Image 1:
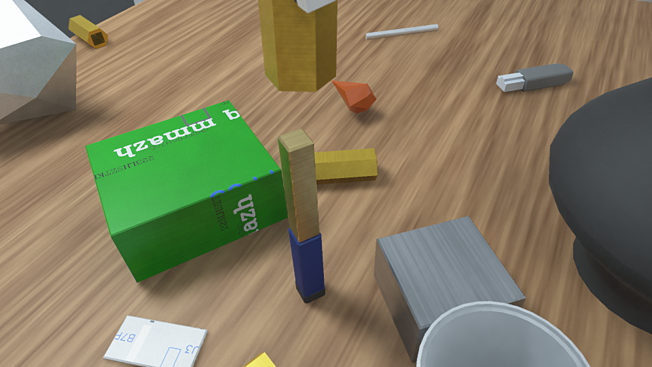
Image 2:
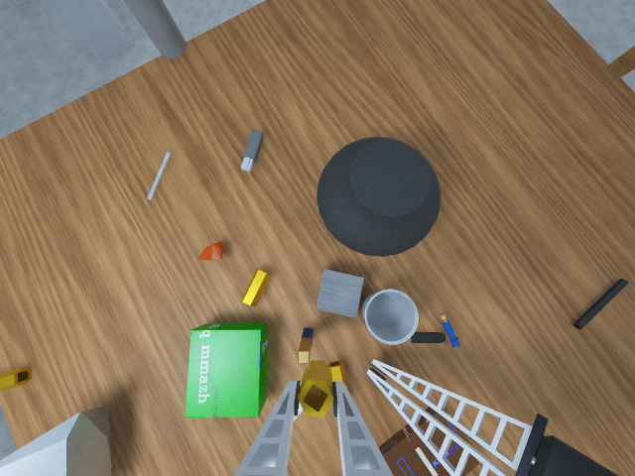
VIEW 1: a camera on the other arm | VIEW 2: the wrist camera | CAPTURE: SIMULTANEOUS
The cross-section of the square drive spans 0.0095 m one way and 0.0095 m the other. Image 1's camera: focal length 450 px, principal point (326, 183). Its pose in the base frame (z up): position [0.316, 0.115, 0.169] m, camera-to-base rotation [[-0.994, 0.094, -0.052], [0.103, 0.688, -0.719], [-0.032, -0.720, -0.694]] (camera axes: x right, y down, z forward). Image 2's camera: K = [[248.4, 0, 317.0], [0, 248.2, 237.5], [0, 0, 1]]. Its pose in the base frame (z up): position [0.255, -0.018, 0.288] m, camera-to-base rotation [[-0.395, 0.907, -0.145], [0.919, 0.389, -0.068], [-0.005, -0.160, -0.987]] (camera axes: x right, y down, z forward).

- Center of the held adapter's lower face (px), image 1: (300, 76)
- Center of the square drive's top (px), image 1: (295, 138)
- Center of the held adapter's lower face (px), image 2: (317, 373)
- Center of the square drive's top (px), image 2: (303, 357)
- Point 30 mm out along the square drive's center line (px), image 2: (300, 371)
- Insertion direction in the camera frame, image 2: [0.00, 0.16, 0.99]
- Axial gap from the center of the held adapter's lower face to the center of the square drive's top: 29.5 mm
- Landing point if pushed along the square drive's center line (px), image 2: (317, 359)
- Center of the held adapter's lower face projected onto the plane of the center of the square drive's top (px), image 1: (307, 159)
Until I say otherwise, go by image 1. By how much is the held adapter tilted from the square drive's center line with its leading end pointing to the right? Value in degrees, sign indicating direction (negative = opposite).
-2
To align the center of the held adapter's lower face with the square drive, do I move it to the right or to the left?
Left
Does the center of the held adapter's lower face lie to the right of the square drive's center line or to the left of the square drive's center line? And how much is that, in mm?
3.2 mm right
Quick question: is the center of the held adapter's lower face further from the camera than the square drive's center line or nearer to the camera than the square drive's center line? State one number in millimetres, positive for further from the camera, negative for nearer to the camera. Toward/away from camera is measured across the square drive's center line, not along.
-11.1
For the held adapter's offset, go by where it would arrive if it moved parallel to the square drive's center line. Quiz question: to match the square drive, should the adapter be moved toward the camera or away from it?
Away from it
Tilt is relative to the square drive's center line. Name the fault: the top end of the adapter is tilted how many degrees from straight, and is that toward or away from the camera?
2 degrees away from the camera
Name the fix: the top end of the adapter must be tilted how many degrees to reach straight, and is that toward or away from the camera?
2 degrees toward the camera
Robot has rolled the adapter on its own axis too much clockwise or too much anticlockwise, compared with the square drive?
clockwise
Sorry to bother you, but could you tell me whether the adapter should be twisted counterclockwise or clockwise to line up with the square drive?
Counterclockwise
